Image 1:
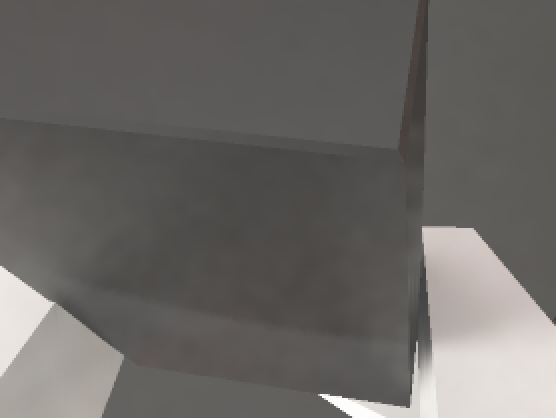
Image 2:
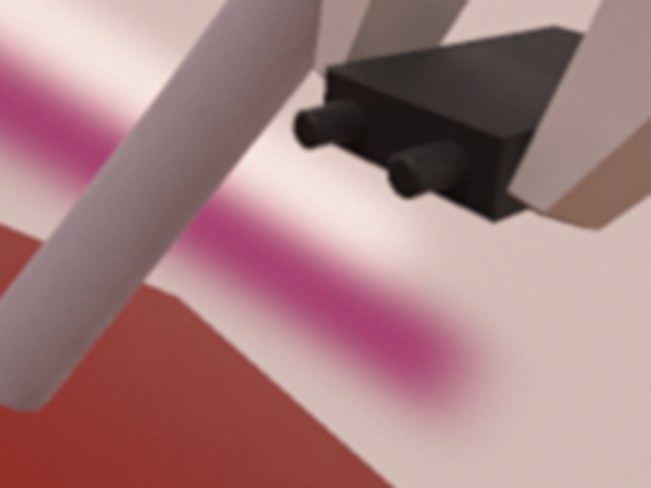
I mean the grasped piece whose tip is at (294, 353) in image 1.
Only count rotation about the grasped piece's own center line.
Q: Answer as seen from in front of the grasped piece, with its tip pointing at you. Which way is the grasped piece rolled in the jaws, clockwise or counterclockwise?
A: counterclockwise
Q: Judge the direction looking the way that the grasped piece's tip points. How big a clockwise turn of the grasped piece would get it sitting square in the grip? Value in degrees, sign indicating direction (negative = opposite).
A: -7
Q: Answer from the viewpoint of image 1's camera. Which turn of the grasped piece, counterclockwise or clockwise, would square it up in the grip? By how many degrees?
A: 7° counterclockwise
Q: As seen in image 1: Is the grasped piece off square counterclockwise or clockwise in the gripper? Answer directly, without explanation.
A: clockwise
